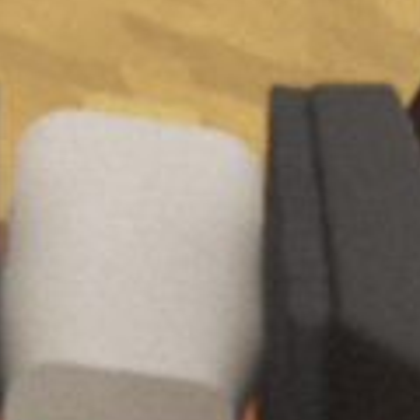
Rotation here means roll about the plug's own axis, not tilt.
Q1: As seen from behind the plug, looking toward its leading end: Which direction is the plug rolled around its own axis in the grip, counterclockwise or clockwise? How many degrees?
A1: Clockwise, 7°
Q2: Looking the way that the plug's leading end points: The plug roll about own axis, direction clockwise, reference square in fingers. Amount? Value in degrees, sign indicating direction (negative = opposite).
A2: 7
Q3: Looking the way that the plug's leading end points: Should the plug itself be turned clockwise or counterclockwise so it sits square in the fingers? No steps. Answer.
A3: Counterclockwise
